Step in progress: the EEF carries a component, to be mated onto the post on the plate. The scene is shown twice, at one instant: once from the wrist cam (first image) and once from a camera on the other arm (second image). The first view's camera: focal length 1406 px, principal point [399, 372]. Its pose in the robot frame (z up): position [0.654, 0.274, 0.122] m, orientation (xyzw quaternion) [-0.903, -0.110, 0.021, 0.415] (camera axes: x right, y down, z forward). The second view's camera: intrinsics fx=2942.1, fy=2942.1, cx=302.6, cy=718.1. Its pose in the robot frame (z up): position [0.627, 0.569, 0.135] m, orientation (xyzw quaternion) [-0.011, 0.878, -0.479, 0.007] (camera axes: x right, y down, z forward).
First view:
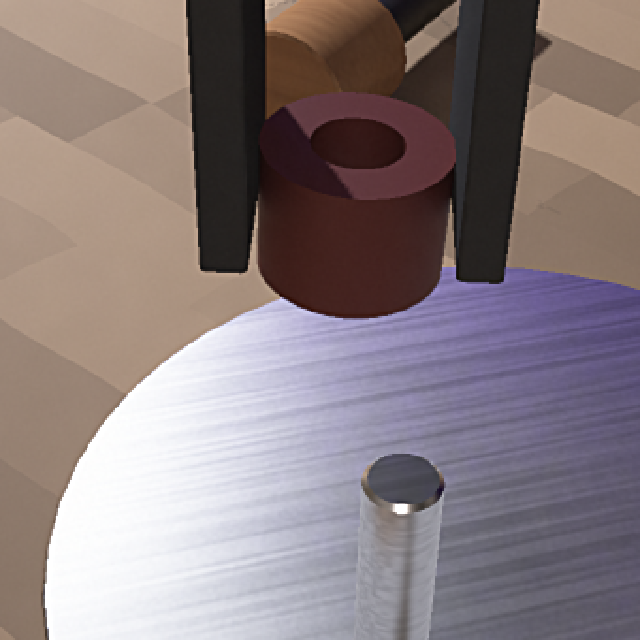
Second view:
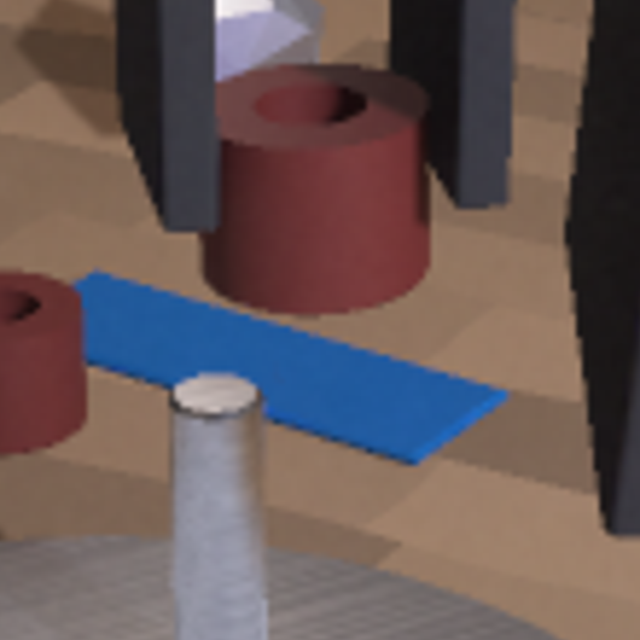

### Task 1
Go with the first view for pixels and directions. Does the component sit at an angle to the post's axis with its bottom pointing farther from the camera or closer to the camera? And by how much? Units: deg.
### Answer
0°
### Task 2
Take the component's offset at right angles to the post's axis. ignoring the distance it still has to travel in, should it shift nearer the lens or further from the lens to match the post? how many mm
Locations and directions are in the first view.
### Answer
nearer the lens, 11.6 mm
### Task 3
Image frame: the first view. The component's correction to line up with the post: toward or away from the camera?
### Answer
Toward
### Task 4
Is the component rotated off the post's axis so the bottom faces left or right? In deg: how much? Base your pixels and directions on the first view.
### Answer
2° left
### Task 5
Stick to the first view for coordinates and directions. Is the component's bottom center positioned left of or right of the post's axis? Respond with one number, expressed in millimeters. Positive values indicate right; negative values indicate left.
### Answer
-5.9
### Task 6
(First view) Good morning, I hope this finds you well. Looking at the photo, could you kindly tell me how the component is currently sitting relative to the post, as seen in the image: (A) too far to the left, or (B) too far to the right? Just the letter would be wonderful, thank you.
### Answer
A
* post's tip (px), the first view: [403, 478]
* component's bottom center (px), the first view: [349, 262]
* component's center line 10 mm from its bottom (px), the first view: [356, 167]
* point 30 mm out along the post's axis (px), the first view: [425, 200]
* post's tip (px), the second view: [215, 392]
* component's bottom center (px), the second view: [315, 268]
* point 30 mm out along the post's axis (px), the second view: [207, 20]
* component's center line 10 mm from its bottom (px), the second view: [311, 137]
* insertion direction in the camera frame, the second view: [0.00, 0.84, 0.54]
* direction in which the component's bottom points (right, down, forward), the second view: [0.03, 0.84, 0.54]
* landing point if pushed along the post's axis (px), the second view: [315, 455]
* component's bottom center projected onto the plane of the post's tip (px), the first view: [344, 389]
